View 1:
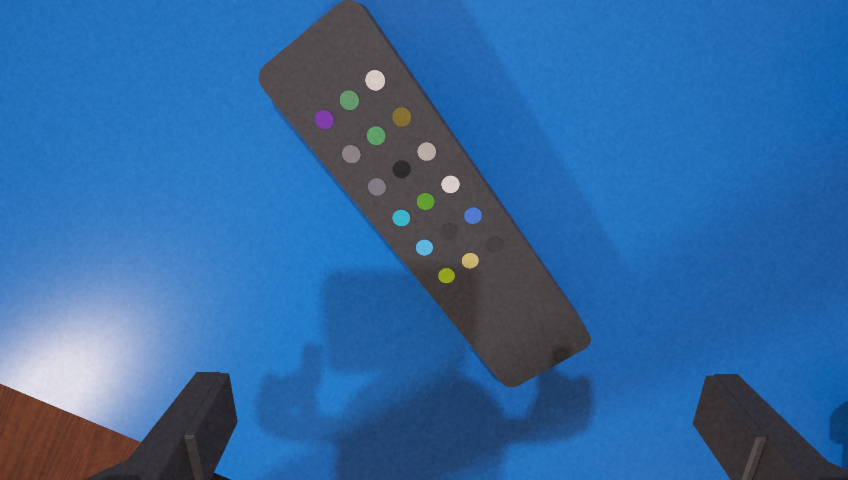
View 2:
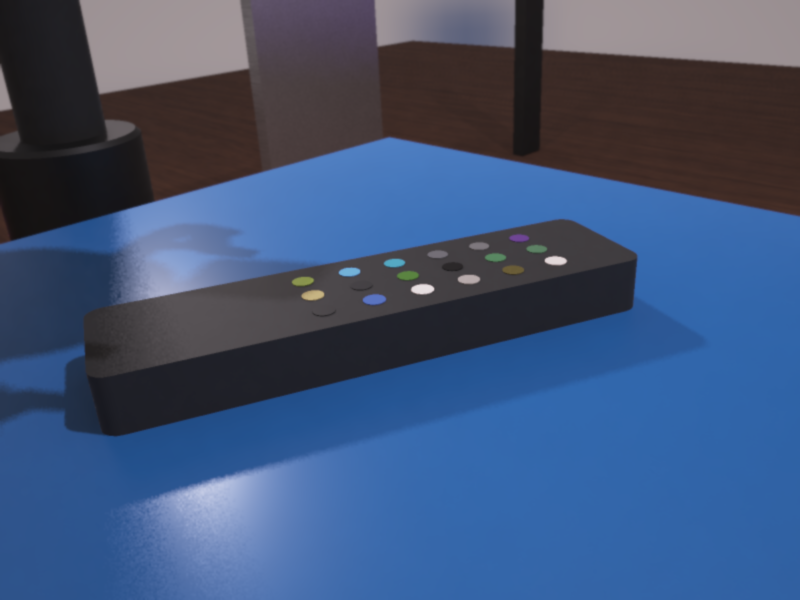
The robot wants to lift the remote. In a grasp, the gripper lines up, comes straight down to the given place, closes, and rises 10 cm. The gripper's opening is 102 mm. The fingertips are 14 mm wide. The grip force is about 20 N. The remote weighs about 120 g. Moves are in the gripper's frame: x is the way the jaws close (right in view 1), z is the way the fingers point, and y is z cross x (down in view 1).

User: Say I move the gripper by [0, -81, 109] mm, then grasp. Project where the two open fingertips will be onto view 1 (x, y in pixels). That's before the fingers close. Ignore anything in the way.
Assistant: [308, 8] and [592, 10]

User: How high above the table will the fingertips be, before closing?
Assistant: 10 mm

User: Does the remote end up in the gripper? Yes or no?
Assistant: No
